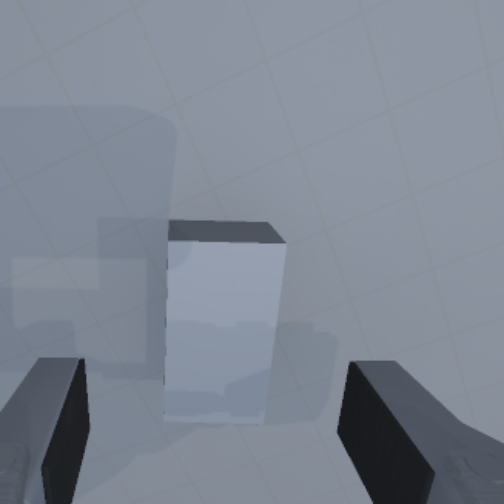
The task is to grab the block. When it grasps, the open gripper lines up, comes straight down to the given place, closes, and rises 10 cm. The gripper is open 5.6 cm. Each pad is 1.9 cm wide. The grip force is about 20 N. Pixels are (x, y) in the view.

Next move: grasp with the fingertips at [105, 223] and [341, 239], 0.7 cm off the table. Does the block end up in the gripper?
Yes
